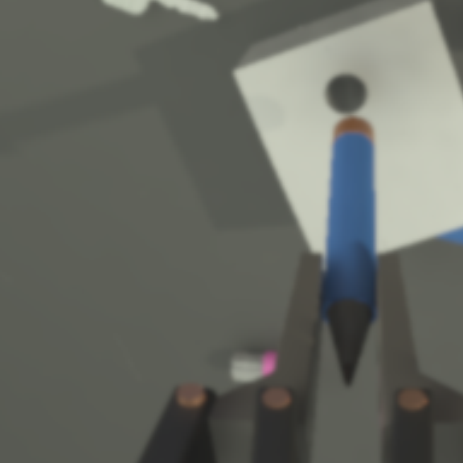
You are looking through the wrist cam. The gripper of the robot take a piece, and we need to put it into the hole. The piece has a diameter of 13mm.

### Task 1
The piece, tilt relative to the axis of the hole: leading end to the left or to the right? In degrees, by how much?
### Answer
Left, 2 degrees
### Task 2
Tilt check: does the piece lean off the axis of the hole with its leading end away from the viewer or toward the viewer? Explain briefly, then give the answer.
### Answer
Leading end at (353, 131)
50 mm back along its center line: (351, 245)
If it were straight, that would be at (348, 201)
The difference has a component of 46.9 px away from the viewer
At about 3.53 px/mm, that's 46.9 / 3.53 = 13.3 mm
Its tail end leans asin(13.3 / 50) = 15° that way, so its leading end points toward the viewer
So: Toward
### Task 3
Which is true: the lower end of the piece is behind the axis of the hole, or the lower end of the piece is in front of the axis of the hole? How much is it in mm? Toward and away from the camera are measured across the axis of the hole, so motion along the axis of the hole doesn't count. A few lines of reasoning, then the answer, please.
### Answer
Leading end at (353, 131), hole at (345, 94)
Gap along the axis ≈ 23.8 mm
Pushed straight in, it lands at (355, 107)
Its miss has a component of 12.4 px away from the viewer
Scale that way ≈ 2.79 px/mm
Offset = 12.4 / 2.79 = 4.4 mm
So: Behind, 4.4 mm
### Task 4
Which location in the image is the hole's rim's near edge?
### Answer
(348, 73)
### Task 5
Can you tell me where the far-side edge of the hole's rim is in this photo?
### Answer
(343, 114)
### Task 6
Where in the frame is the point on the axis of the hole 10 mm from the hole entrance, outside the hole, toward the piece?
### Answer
(344, 103)
